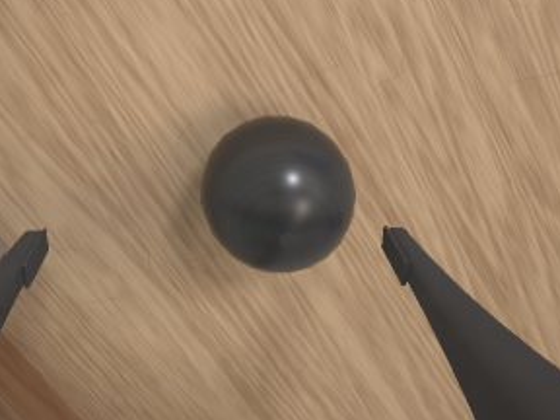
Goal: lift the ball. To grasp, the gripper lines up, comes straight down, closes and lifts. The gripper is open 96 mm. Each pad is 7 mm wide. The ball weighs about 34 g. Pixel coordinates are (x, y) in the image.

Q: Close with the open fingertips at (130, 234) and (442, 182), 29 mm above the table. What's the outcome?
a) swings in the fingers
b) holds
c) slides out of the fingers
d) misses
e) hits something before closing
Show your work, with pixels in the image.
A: Way in: clear.
The fingers overlap it by 19 mm from their tips.
Width at the pads: 45 mm
Once gripped, the pads press on it about 10° from head-on.
Weight: about 34 g
Center of mass: (276, 191), 3 mm horizontally from the middle of where it's gripped
The pads can hold that.
Answer: b
